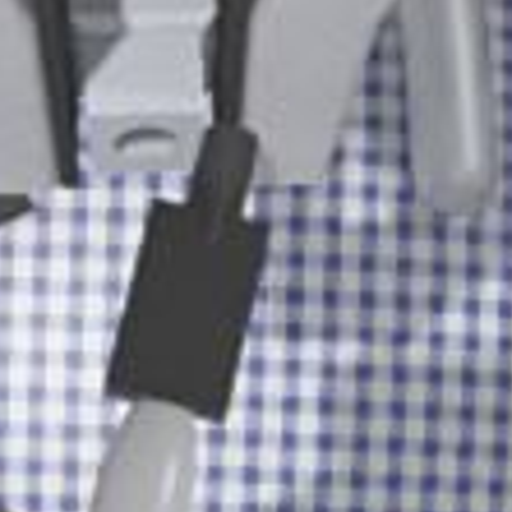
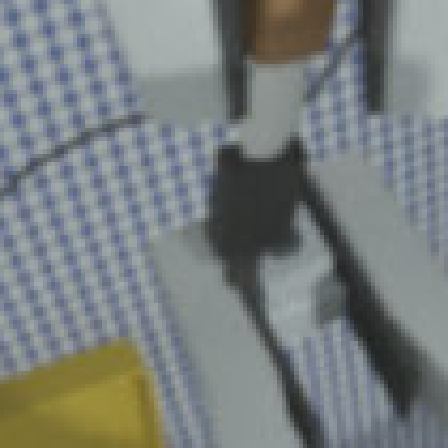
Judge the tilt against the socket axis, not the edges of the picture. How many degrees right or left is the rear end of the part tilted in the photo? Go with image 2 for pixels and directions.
12° right.

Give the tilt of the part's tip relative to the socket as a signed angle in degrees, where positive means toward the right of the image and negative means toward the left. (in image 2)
-12°

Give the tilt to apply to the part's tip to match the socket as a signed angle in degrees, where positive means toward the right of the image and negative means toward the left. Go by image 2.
+12°

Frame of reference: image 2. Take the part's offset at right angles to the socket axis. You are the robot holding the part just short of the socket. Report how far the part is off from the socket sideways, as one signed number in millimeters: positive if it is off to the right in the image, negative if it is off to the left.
-6.6 mm

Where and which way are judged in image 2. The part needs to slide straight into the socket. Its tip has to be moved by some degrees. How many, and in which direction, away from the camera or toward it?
13 degrees, away from the camera.

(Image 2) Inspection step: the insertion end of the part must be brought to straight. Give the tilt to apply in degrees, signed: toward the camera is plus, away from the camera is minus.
-13°

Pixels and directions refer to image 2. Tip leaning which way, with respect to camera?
Toward the camera.

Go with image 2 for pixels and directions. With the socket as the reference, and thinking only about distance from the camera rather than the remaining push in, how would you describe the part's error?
Closer to the camera than the target
